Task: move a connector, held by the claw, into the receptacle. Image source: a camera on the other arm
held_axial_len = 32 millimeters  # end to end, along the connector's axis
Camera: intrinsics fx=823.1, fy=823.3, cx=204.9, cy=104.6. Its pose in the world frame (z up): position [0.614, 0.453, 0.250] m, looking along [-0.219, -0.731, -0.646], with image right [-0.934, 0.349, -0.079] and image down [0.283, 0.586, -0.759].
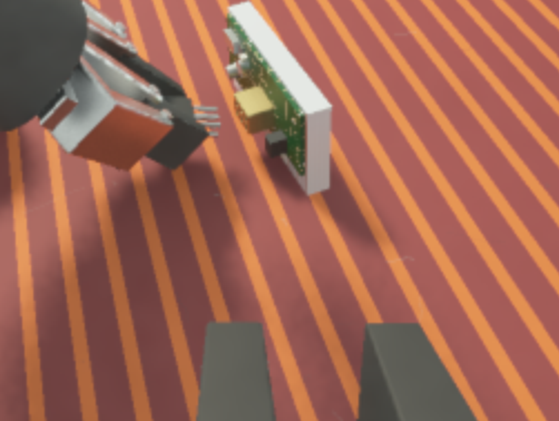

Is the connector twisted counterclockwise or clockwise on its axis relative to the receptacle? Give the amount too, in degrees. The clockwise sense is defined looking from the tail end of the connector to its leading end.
Unclear from this view: somewhere between 10 degrees clockwise and 26 degrees counterclockwise. A closer look or another angle would help.
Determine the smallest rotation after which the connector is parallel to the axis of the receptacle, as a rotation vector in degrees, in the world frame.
[0, 16, 13]
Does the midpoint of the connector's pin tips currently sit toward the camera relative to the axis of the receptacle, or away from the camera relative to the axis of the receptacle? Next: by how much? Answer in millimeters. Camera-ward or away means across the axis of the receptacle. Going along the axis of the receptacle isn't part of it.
Unclear from this view: somewhere between 9 mm toward and 7 mm away. I'd look again from closer, or from another side.
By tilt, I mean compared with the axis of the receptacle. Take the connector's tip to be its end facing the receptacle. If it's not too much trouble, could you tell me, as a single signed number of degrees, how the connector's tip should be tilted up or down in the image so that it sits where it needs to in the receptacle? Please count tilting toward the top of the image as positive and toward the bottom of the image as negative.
+20°
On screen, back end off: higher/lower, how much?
Higher, 20°
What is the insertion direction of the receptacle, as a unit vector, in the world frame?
[-1.00, 0.00, 0.00]
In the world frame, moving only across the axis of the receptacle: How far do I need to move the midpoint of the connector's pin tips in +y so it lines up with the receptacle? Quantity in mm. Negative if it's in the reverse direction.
0
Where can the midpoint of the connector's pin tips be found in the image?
(217, 122)
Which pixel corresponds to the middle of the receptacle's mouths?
(240, 114)
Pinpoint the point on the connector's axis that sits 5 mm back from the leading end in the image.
(205, 121)
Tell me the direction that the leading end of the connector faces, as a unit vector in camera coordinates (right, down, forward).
[0.97, 0.07, 0.22]
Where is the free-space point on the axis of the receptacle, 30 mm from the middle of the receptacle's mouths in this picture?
(173, 135)
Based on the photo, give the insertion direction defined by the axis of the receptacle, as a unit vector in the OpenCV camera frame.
[0.93, -0.28, 0.22]
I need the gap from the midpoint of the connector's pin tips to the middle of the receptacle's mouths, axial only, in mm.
11 mm
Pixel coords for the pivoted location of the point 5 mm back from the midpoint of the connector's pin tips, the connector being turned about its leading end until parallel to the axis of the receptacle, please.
(205, 125)
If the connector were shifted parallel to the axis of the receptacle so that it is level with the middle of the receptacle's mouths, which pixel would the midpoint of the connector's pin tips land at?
(240, 114)
